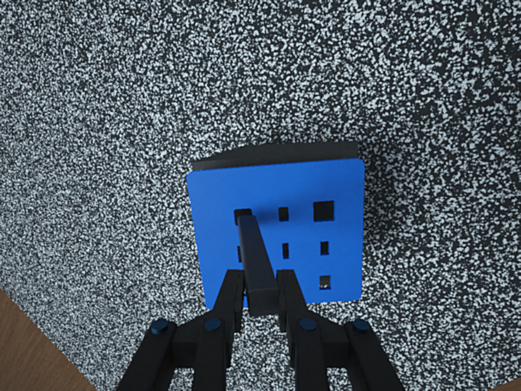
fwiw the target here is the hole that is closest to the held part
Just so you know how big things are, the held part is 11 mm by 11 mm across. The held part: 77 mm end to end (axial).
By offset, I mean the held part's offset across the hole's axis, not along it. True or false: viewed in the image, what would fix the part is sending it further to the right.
False
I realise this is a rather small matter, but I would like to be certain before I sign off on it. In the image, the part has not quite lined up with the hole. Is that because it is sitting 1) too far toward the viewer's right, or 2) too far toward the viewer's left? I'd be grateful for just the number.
1
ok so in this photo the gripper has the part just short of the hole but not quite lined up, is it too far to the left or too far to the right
too far to the right
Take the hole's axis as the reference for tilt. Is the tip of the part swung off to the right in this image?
No.
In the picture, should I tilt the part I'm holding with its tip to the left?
No
